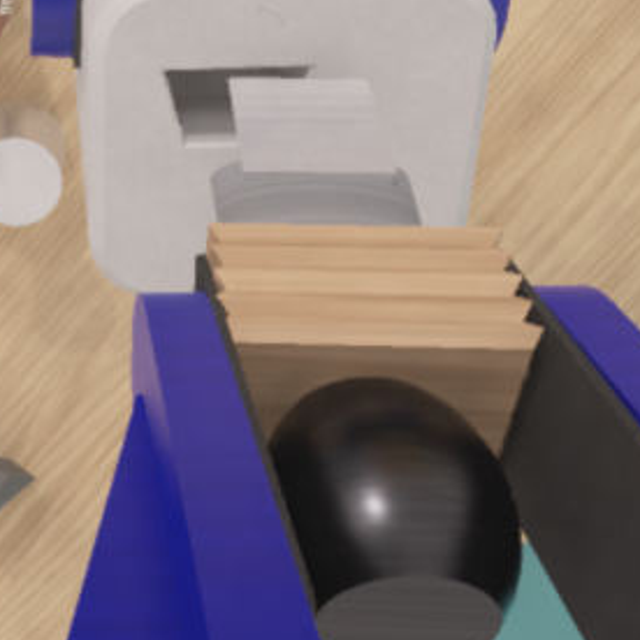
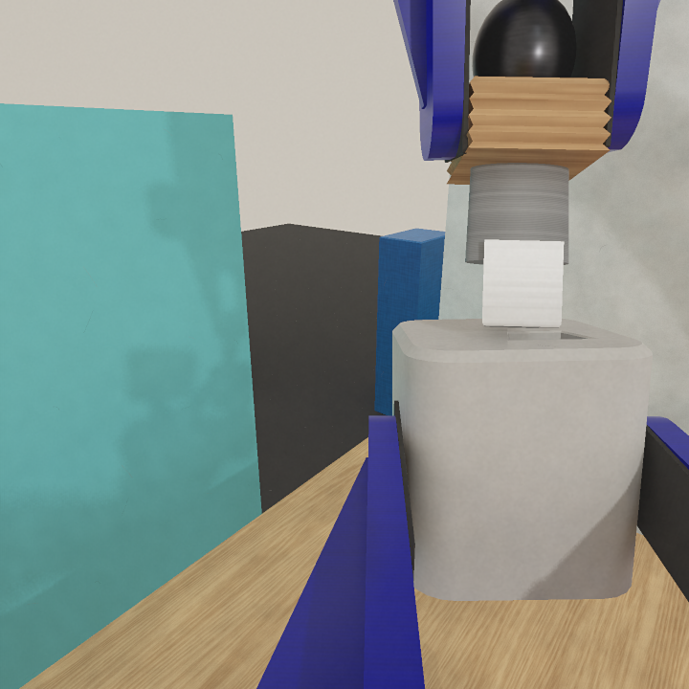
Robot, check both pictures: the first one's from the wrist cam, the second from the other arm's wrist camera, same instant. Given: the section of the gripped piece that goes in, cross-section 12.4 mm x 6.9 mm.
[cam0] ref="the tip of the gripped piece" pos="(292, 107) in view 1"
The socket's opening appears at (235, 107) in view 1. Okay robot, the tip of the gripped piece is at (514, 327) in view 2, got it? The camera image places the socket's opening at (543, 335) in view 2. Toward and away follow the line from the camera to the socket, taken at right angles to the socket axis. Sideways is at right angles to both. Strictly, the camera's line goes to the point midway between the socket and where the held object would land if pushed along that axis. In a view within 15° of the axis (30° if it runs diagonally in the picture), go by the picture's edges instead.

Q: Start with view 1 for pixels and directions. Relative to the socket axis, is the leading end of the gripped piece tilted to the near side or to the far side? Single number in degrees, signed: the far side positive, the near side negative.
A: -8
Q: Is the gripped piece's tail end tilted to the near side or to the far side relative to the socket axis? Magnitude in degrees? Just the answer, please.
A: Far side, 8 degrees
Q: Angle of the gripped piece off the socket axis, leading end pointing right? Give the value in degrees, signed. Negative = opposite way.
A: 6
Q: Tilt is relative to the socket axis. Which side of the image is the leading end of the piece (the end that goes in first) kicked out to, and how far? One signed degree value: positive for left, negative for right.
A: -6°
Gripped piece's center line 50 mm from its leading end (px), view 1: (403, 607)
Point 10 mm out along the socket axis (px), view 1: (252, 159)
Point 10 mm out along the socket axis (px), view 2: (546, 274)
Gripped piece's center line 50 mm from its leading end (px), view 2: (523, 19)
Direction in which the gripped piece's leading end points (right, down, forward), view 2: [-0.03, 1.00, 0.01]
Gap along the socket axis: 1.6 mm
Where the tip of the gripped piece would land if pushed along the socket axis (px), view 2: (514, 336)
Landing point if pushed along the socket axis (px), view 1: (289, 99)
